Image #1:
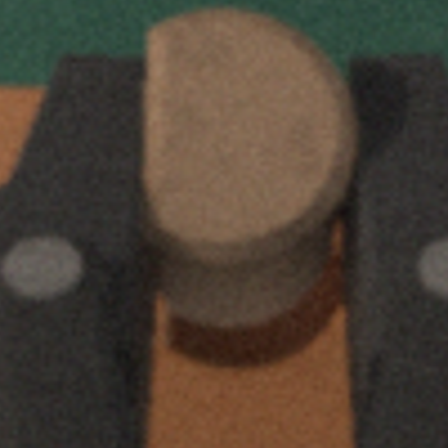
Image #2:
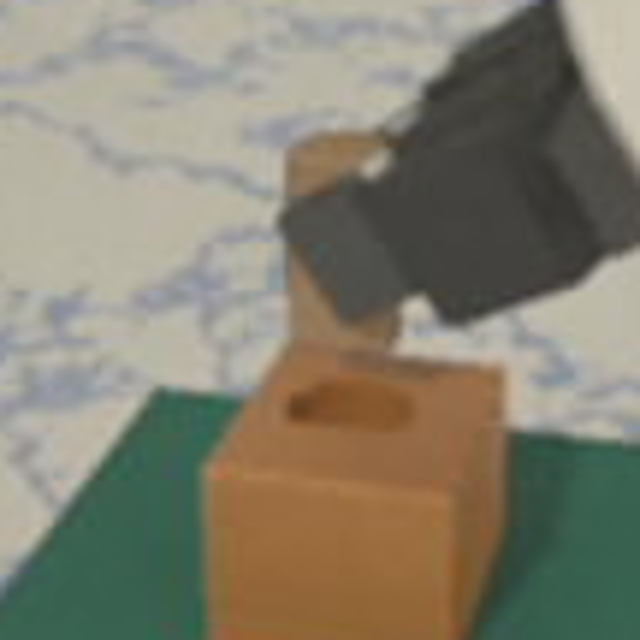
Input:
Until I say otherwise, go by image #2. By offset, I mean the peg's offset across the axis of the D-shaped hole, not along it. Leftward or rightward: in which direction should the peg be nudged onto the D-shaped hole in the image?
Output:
Rightward

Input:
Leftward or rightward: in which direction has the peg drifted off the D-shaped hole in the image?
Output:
Leftward

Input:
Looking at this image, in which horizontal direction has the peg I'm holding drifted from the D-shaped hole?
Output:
To the left.

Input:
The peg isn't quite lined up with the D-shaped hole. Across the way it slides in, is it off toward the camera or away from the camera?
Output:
toward

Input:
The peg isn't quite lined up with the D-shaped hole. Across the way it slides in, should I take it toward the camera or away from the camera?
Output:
away

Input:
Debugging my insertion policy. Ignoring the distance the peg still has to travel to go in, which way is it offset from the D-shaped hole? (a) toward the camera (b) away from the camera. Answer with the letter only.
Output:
a
